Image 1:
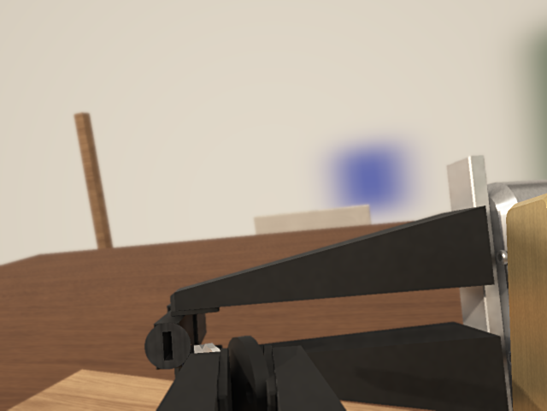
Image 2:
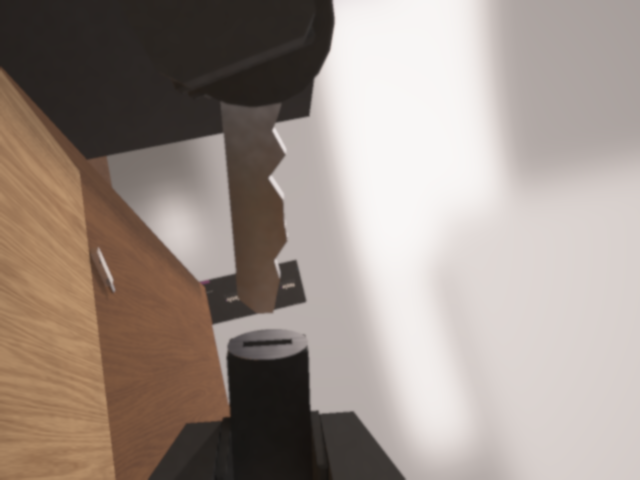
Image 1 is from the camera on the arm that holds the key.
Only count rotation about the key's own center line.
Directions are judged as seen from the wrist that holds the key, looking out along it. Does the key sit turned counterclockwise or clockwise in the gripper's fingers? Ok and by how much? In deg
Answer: 0.1° counterclockwise
